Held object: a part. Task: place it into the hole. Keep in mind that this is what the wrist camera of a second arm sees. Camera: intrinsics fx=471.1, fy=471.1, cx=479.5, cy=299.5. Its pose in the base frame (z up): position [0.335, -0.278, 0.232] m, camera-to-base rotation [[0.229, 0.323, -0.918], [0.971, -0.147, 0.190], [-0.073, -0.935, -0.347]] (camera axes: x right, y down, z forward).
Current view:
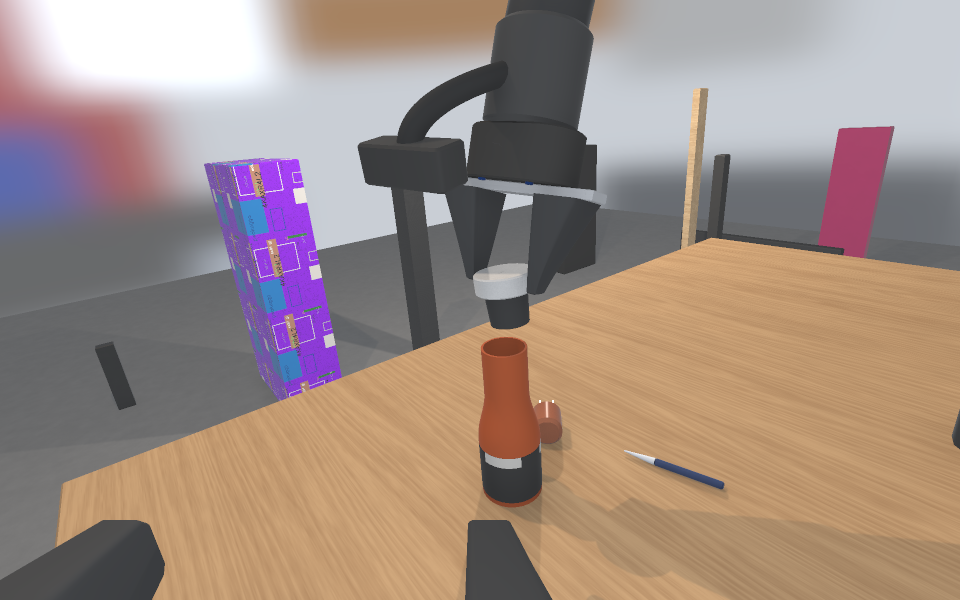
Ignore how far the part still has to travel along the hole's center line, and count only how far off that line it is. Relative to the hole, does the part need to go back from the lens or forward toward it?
Back from the lens, 4.7 mm.
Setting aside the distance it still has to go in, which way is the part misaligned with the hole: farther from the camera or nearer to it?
Nearer
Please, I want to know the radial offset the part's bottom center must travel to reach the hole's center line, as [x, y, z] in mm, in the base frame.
[-5.9, -4.0, 0.0]
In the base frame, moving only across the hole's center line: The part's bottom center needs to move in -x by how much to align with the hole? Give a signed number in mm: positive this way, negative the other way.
+5.9
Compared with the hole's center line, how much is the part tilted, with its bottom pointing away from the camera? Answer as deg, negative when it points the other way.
-3
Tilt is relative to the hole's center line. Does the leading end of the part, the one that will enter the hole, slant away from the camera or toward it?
toward
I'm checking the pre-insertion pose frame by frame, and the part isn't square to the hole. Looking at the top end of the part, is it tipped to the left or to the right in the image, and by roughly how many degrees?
To the left, about 5°
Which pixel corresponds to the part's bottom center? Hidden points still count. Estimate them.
(510,322)
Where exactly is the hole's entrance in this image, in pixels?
(503,346)
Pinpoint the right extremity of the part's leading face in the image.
(529,319)
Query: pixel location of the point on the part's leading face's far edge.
(509,315)
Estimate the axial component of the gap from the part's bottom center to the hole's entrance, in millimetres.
20.6
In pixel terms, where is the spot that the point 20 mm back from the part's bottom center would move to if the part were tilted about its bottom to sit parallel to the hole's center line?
(508,294)
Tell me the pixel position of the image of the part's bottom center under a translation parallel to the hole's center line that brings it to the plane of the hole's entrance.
(511,349)
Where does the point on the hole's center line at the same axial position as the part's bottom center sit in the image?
(502,319)
